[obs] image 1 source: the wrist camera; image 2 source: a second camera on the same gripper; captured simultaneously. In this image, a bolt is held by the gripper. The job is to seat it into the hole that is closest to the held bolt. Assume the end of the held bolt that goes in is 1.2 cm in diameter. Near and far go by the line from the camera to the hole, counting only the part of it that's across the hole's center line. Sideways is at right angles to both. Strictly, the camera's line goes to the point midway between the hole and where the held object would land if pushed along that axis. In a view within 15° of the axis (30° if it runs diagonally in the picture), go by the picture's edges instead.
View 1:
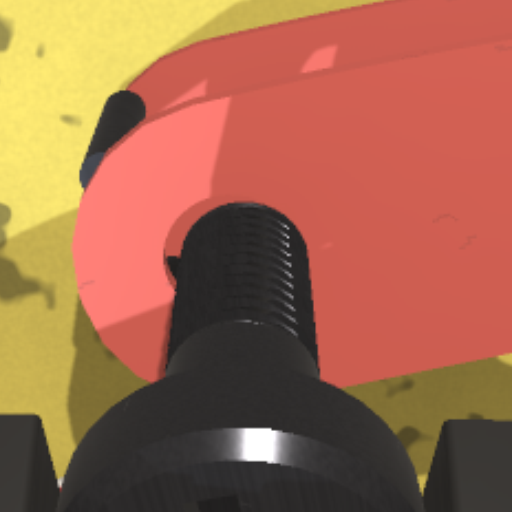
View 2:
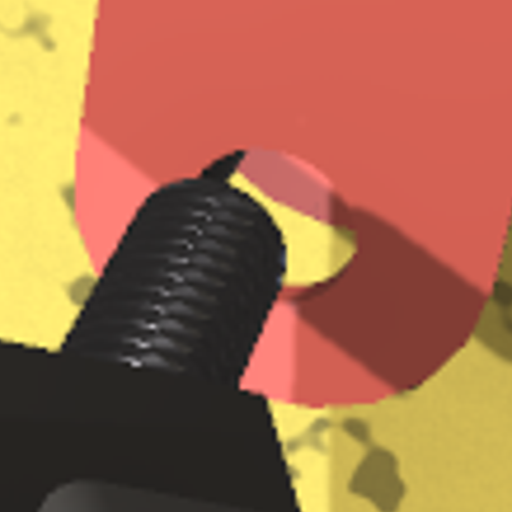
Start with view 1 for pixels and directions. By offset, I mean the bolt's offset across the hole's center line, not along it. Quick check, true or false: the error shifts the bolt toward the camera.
True
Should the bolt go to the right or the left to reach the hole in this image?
The left
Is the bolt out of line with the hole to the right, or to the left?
right
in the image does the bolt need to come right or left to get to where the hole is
left
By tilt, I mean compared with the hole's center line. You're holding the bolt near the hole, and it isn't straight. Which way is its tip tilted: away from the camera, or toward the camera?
toward
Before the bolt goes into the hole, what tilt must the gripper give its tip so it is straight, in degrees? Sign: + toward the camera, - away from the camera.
-2°
